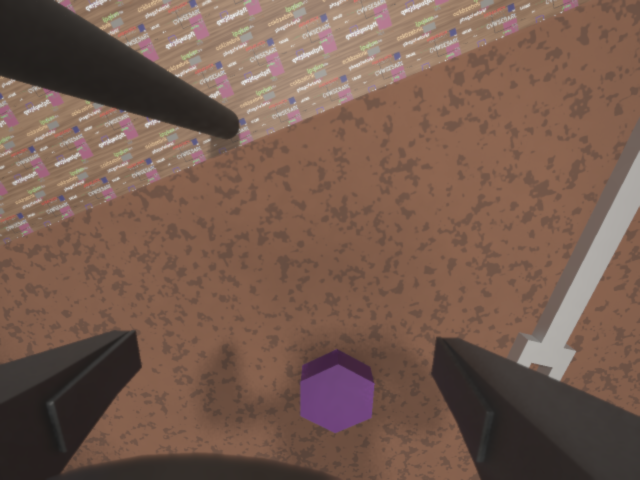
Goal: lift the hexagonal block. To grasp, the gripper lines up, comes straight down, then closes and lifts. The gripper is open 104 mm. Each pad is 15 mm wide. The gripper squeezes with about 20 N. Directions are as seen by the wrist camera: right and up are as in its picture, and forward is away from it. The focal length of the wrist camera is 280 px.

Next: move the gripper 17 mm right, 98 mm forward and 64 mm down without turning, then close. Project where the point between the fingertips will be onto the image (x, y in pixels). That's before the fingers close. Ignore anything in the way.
(327, 386)

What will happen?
It's held firmly, and lifts cleanly.

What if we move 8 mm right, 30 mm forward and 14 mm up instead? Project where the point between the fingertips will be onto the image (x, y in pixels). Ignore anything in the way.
(310, 295)

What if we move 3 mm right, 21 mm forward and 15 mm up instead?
(299, 298)

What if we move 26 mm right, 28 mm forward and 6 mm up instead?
(350, 313)

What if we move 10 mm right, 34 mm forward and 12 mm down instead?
(316, 348)

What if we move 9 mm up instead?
(286, 327)

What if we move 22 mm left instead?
(224, 351)

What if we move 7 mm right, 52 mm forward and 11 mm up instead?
(310, 292)
